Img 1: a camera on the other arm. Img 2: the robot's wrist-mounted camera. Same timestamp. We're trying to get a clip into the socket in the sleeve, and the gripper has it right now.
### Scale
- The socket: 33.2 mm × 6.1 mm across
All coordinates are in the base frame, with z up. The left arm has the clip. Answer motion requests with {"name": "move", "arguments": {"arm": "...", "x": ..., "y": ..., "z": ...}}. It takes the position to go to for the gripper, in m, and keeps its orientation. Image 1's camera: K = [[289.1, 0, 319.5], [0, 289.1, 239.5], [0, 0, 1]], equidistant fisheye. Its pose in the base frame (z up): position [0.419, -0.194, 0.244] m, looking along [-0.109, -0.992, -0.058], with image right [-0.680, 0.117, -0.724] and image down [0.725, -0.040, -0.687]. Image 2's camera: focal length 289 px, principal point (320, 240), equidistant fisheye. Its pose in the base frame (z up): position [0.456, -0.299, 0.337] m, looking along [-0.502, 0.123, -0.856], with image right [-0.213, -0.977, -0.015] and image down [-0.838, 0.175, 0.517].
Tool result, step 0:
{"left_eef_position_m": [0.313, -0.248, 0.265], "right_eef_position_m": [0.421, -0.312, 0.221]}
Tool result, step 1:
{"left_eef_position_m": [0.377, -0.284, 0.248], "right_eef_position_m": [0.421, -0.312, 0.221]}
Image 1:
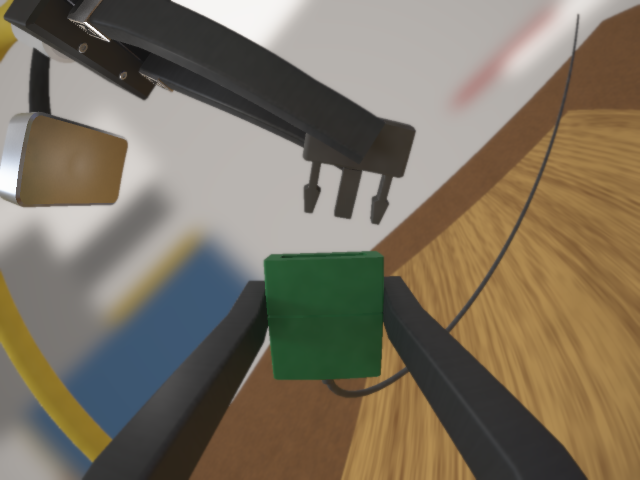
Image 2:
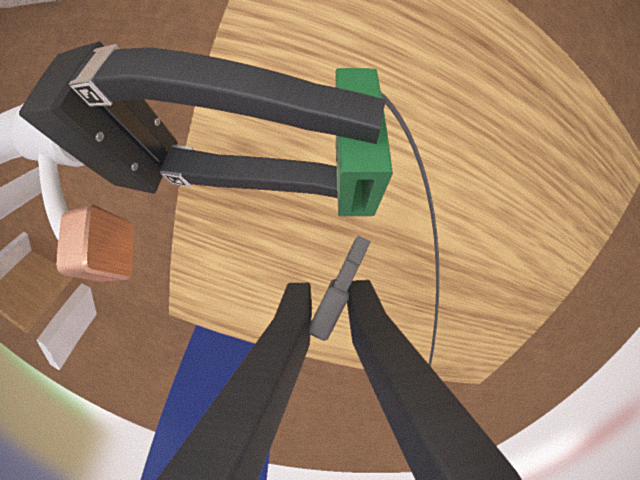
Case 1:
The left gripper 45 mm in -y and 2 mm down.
{"name": "move", "arguments": {"arm": "left", "x": 0.377, "y": -0.329, "z": 0.246}}
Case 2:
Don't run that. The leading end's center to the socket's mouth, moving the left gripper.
{"name": "move", "arguments": {"arm": "left", "x": 0.393, "y": -0.287, "z": 0.243}}
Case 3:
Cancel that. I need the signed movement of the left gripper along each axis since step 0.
[0.064, -0.036, -0.017]
